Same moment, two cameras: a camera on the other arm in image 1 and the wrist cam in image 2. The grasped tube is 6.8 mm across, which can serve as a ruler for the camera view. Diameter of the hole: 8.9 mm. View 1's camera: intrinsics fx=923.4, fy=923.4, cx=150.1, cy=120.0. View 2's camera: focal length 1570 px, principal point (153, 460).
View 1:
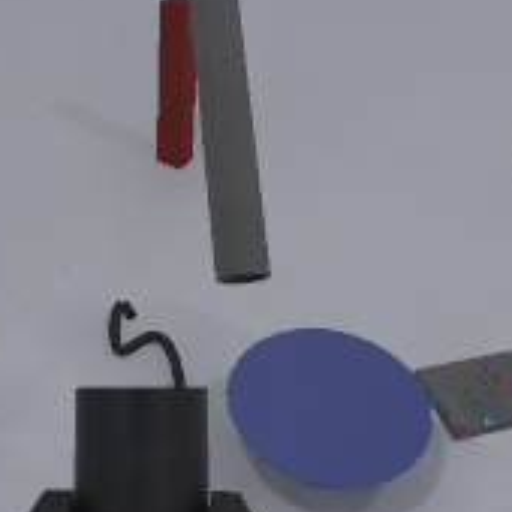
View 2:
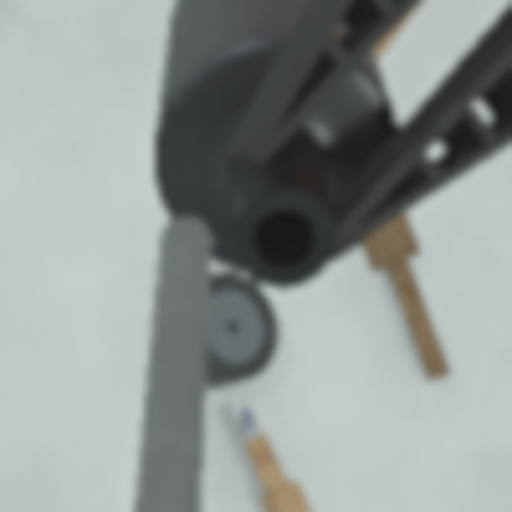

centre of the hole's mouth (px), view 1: (141, 387)
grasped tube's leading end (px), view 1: (243, 278)
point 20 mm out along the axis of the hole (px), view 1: (140, 211)
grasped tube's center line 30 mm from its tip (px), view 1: (219, 56)
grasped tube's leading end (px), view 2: (185, 240)
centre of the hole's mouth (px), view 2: (283, 239)
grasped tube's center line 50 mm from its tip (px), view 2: (171, 450)
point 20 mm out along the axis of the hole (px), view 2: (288, 295)
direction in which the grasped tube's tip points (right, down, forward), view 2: [0.05, -0.56, 0.83]
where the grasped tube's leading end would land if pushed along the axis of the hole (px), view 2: (187, 206)
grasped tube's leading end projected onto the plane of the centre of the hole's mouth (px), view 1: (247, 387)
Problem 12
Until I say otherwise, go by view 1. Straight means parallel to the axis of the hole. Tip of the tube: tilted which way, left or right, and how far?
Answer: 4° to the right
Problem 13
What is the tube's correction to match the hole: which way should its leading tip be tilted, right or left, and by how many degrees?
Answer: Left, 4 degrees
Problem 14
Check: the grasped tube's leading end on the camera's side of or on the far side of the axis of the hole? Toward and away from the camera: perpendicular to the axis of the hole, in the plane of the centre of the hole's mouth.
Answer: far side
